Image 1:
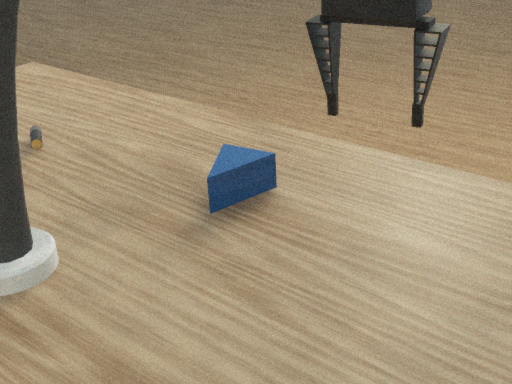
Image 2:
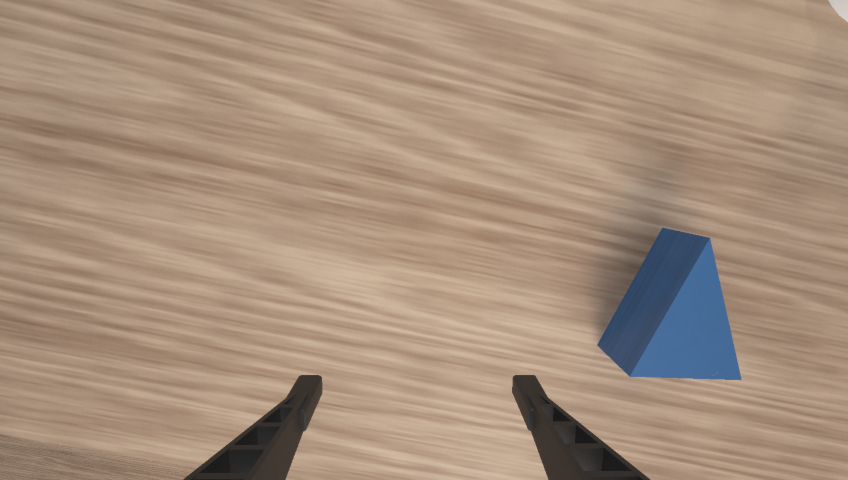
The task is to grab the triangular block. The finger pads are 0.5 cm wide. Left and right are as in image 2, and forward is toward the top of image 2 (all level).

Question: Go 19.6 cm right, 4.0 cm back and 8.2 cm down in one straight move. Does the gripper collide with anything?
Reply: Yes.
